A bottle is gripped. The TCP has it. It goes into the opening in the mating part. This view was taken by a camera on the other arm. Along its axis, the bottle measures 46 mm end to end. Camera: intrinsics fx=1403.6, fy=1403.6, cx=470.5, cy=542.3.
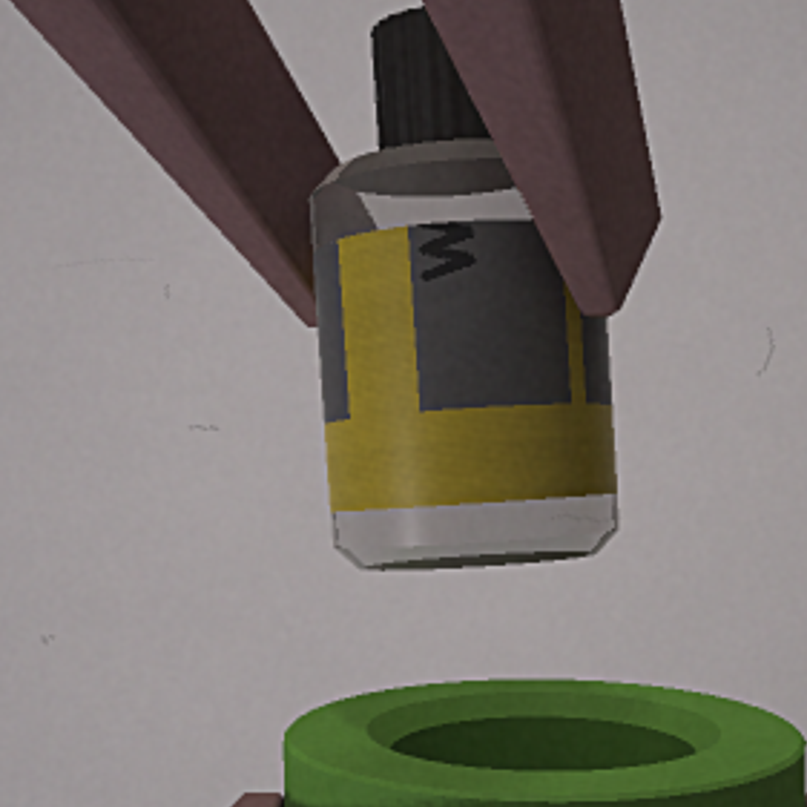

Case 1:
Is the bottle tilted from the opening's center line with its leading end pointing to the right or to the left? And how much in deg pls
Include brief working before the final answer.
Leading end at [477, 560]
30 mm back along its center line: [455, 212]
If it were straight, that would be at [477, 208]
The difference has a component of 23.1 px to the left
At about 11.7 px/mm, that's 23.1 / 11.7 = 2.0 mm
Its rear end leans asin(2.0 / 30) = 4° that way, so its leading end points to the right
=> 4° right
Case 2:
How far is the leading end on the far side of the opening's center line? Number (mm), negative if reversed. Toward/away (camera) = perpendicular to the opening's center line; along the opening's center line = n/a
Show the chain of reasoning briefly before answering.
Leading end at [477, 560], opening at [542, 726]
Gap along the axis ≈ 14.2 mm
Pushed straight in, it lands at [477, 721]
Its miss has a component of 4.6 px further from the camera
Scale that way ≈ 2.54 px/mm
Offset = 4.6 / 2.54 = 1.8 mm
=> 1.8
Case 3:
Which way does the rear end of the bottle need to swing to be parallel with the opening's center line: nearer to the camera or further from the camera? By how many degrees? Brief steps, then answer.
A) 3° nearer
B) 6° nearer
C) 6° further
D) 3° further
If it were straight, the bottle would be seen about 84° from end-on
It's seen about 87° from end-on
Its rear end leans 87 - 84 = 3° further from the camera, so its leading end points nearer to the camera
=> A
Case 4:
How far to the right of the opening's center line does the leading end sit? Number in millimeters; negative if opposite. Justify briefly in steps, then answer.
Leading end at [477, 560], opening at [542, 726]
Gap along the axis ≈ 14.2 mm
Pushed straight in, it lands at [477, 721]
Its miss has a component of 65.0 px to the left
Scale that way ≈ 11.5 px/mm
Offset = 65.0 / 11.5 = 5.7 mm
=> -5.7
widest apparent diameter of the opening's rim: 307 px
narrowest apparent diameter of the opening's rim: 69 px
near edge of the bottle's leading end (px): [474, 567]
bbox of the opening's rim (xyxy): [389, 696, 697, 764]
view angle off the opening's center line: 77°
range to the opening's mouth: 12.2 cm
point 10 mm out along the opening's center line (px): [543, 611]
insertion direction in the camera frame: [0.00, 1.00, 0.09]
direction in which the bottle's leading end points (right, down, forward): [0.06, 1.00, 0.04]
